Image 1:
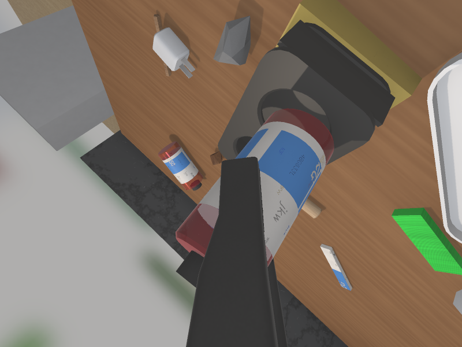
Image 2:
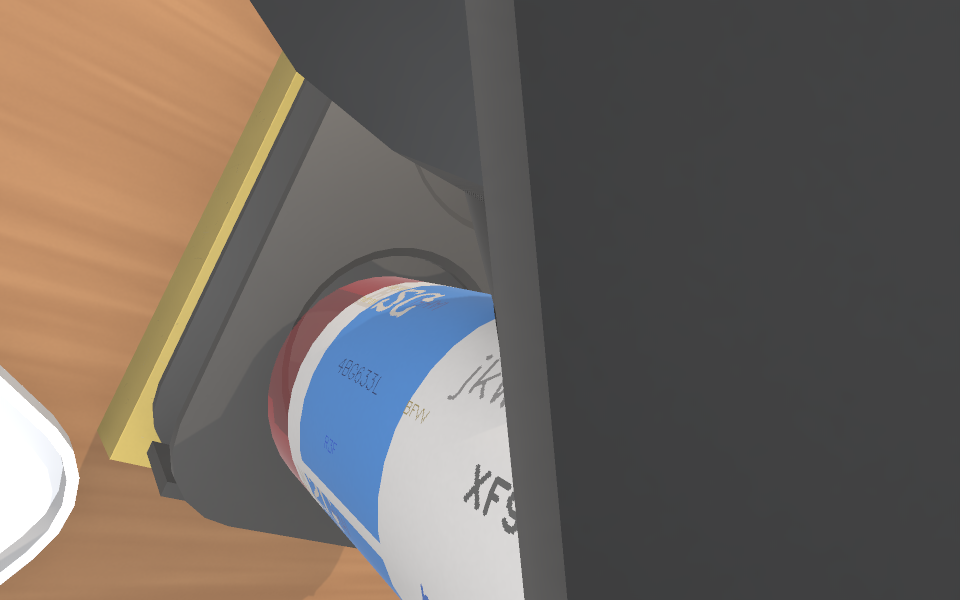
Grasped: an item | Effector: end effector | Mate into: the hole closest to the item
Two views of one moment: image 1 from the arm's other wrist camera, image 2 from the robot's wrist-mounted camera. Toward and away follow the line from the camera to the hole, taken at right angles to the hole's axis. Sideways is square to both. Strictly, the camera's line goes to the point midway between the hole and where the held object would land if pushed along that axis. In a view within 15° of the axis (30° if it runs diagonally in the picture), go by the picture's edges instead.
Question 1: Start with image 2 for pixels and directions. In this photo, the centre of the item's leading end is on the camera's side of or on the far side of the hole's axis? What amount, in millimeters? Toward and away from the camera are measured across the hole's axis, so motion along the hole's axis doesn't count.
Camera's side, 8 mm

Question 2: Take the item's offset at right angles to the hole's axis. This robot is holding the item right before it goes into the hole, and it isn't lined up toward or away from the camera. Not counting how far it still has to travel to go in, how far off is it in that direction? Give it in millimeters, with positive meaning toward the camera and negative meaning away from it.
+8 mm
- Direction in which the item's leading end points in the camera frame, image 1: [0.57, -0.71, 0.42]
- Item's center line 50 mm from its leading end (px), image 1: [260, 192]

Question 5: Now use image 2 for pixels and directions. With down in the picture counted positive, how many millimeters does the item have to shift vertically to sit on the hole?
-6 mm
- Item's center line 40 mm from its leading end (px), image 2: [486, 446]
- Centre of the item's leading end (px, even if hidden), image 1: [298, 137]

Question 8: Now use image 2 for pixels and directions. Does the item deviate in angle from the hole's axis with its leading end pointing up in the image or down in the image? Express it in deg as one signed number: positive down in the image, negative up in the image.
0
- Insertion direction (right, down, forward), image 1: [0.57, -0.71, 0.42]
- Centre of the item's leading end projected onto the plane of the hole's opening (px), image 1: [305, 128]
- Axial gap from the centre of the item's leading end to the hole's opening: 9 mm
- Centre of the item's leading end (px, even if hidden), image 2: [380, 387]
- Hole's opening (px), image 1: [291, 124]
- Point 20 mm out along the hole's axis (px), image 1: [277, 142]
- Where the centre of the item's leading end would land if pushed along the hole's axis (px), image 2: [362, 377]
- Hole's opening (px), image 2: [402, 367]
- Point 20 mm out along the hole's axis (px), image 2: [445, 387]
